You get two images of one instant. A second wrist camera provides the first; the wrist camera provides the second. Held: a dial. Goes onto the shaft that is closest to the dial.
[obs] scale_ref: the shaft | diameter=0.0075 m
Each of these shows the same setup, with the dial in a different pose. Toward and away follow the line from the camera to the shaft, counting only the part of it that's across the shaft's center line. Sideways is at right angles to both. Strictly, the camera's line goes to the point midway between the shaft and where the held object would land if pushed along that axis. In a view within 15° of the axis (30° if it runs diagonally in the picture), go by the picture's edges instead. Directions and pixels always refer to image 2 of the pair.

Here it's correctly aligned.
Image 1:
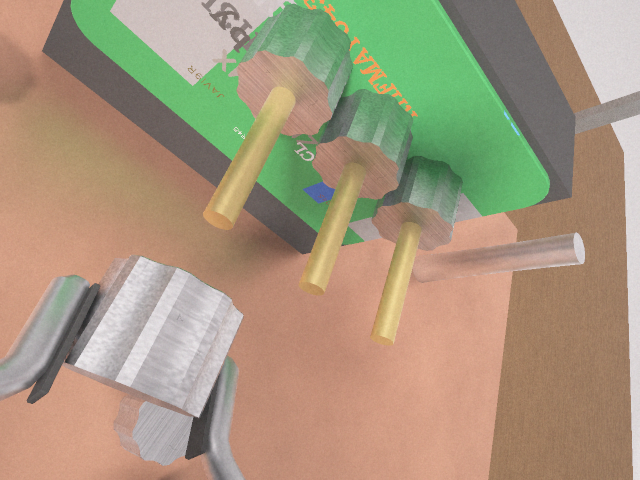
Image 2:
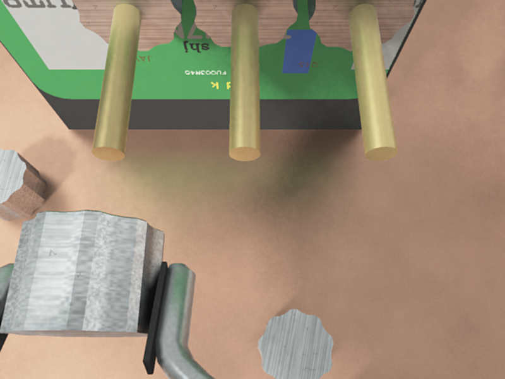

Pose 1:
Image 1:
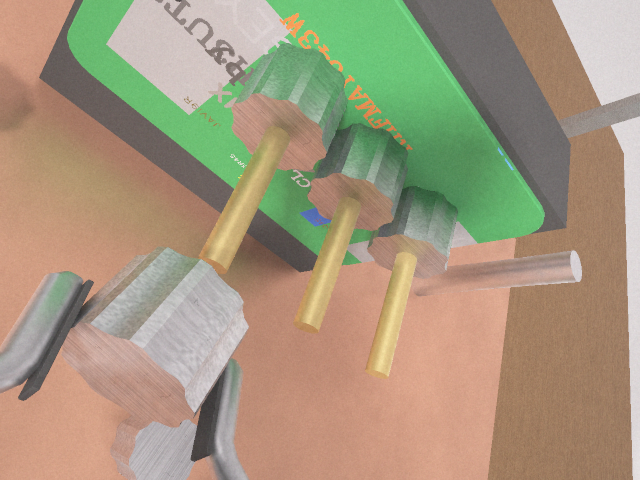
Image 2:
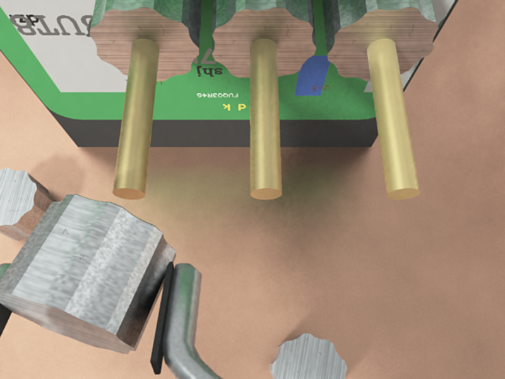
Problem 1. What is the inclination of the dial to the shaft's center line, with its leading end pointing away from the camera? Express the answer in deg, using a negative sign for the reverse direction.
7
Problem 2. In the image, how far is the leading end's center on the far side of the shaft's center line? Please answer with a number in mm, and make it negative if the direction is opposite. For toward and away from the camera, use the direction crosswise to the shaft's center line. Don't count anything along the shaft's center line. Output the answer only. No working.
-1
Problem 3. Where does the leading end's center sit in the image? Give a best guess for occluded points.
(115, 232)

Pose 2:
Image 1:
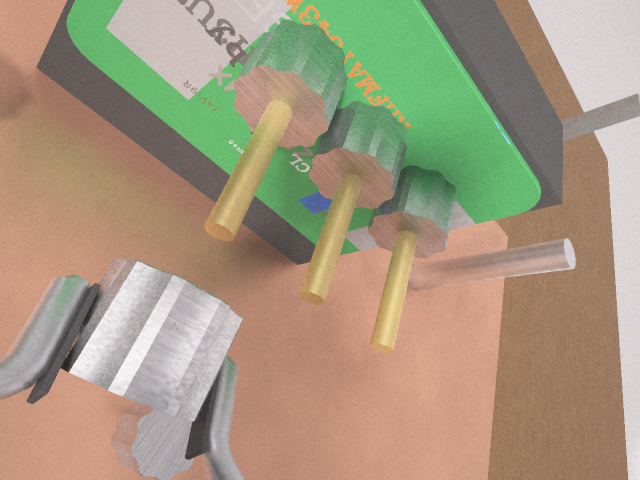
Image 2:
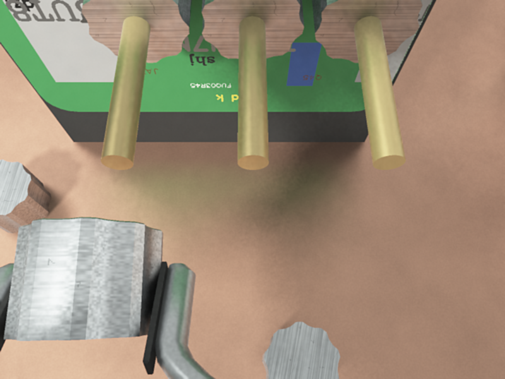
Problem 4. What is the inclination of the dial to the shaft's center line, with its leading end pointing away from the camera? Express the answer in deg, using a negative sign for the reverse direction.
-7
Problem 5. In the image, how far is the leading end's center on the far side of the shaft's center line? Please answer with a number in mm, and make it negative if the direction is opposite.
0
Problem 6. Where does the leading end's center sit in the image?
(95, 231)

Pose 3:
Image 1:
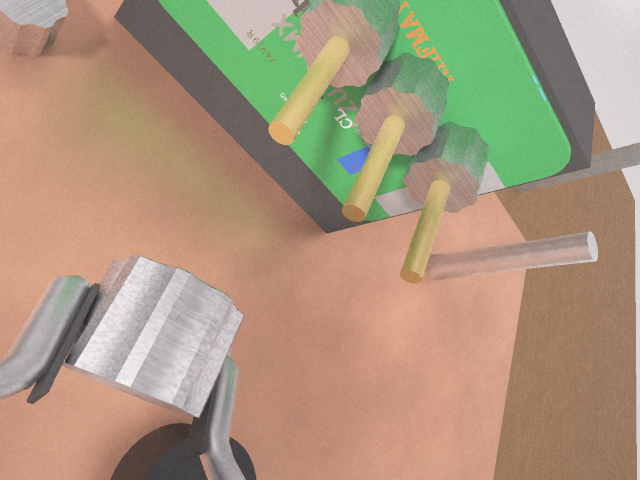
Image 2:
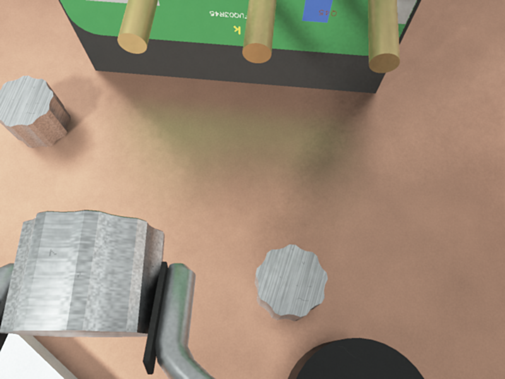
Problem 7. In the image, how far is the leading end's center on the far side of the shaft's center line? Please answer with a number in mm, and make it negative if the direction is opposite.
2
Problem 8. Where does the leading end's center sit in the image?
(97, 230)

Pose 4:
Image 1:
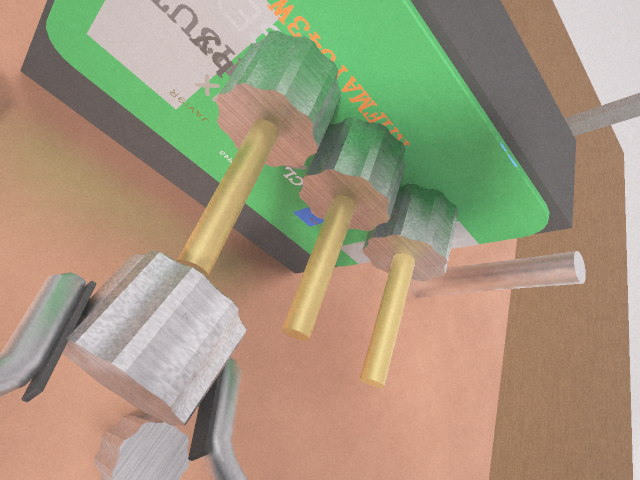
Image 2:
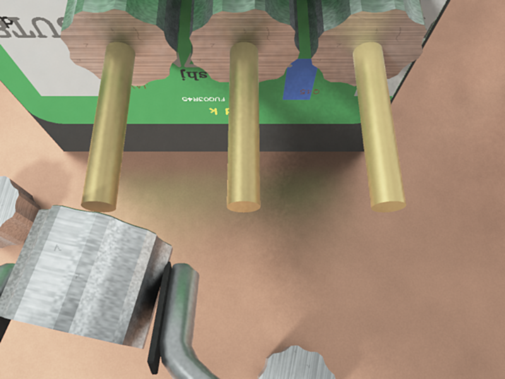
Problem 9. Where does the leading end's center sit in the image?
(108, 231)
